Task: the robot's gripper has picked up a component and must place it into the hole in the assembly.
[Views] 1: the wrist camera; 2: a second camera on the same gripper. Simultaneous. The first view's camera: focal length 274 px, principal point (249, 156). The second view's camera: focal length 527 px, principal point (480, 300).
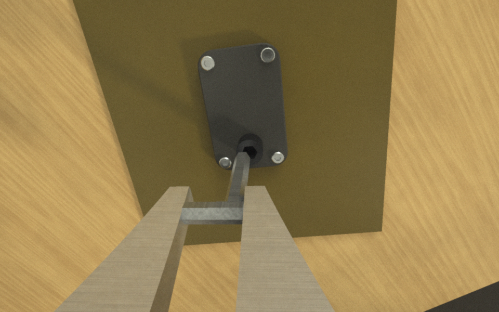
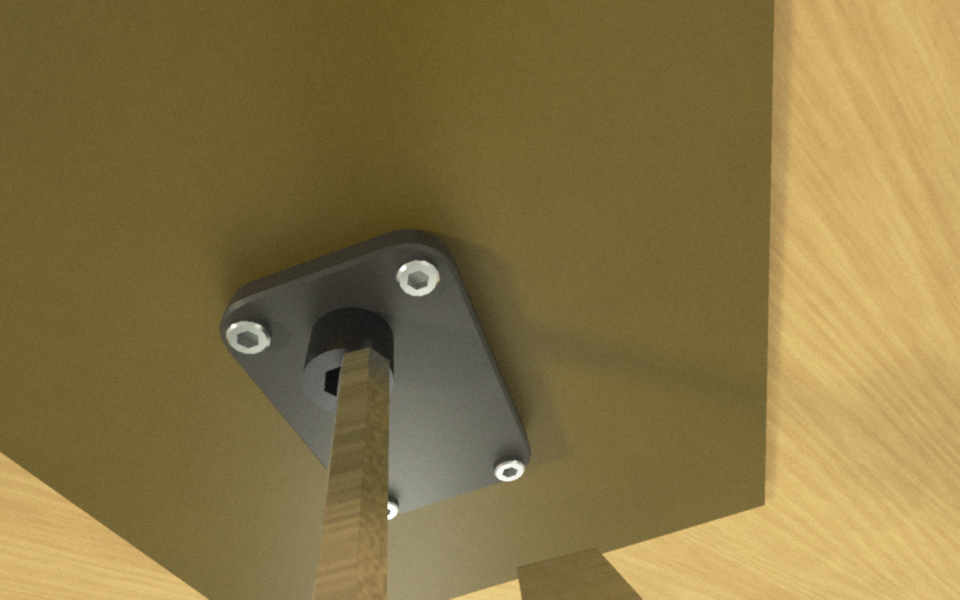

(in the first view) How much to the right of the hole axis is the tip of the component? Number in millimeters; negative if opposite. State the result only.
-3
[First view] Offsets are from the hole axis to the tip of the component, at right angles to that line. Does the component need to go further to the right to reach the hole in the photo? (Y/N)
Y
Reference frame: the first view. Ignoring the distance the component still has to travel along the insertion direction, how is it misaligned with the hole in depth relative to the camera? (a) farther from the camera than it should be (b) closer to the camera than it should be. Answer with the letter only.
a
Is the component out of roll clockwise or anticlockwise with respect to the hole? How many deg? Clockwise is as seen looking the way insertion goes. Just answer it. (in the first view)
clockwise, 5°
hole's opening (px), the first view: (249, 152)
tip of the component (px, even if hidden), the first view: (242, 157)
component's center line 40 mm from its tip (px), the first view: (234, 202)
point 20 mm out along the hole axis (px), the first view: (247, 170)
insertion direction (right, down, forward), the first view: [0.05, -0.39, 0.92]
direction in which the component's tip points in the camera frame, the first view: [0.05, -0.38, 0.92]
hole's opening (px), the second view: (348, 382)
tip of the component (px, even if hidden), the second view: (364, 364)
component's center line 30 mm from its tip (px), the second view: (350, 574)
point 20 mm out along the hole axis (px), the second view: (336, 504)
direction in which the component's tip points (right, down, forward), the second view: [-0.13, -0.57, 0.81]
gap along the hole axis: 0 mm
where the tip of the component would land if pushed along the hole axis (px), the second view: (364, 364)
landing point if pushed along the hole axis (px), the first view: (242, 157)
